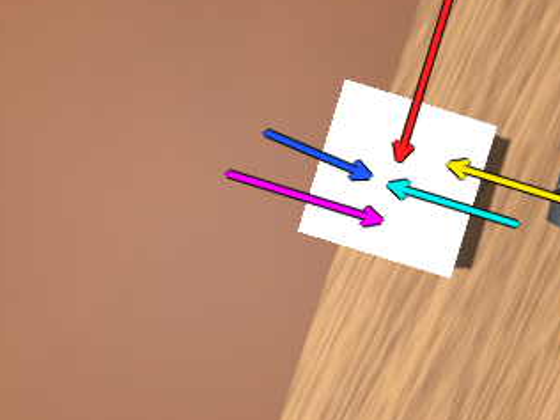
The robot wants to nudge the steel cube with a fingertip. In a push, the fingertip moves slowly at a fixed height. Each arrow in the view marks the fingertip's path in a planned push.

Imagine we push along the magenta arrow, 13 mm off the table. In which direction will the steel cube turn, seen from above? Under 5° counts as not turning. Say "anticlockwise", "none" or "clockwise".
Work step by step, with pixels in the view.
The push goes from (228, 173) to (379, 220).
In the view, it goes mostly right.
The center of mass is at (393, 183).
The push's line passes below the center of mass.
Pushing right, below the center of mass, turns it counterclockwise.
Answer: anticlockwise
